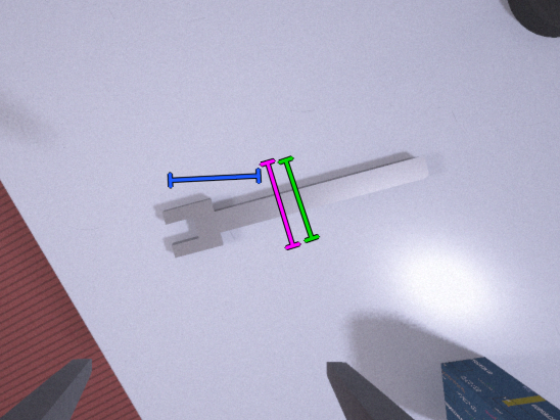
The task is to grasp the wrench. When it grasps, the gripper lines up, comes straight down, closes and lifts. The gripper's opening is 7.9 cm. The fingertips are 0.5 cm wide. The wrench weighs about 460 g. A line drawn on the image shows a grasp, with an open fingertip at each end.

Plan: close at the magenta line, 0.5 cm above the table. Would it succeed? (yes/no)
yes
